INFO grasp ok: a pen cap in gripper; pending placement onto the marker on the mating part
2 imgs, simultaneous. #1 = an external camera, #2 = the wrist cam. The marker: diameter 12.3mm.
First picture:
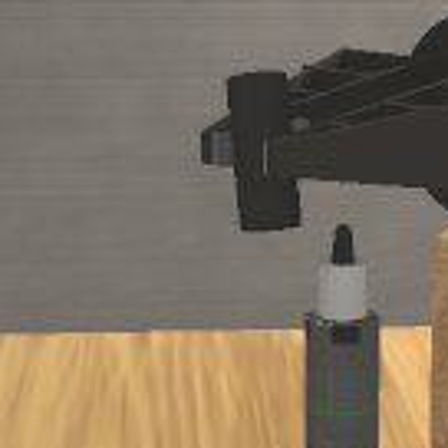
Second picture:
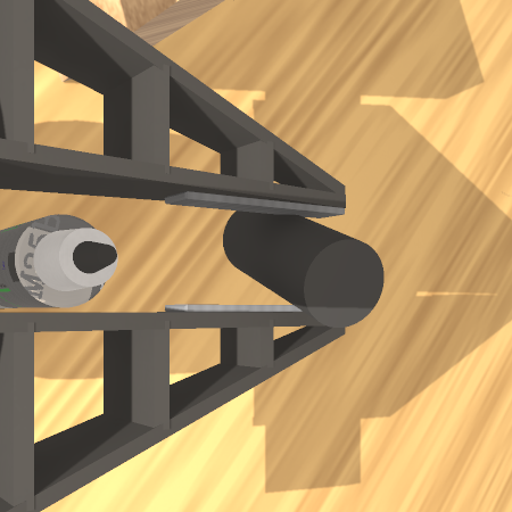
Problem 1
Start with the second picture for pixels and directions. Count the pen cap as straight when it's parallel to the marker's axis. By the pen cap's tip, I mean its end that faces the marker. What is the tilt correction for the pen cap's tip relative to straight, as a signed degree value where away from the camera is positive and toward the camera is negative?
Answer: -11°
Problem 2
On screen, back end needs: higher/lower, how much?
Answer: Higher, 15°
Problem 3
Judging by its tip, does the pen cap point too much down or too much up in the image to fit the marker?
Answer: up
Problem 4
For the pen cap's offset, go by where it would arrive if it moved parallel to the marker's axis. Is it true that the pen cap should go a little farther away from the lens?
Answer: No
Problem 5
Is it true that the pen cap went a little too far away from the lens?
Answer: Yes
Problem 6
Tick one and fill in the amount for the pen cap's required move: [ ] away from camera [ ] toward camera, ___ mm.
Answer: Toward camera, 29.0 mm
